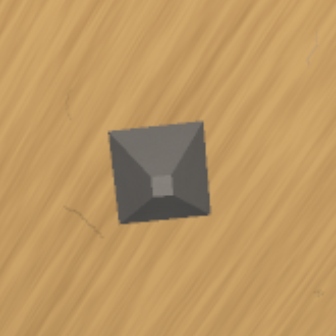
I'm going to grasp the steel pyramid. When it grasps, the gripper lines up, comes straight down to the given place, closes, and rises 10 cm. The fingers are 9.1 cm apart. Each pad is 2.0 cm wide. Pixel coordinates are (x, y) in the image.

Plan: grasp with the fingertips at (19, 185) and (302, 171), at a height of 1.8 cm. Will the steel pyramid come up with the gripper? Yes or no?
Yes
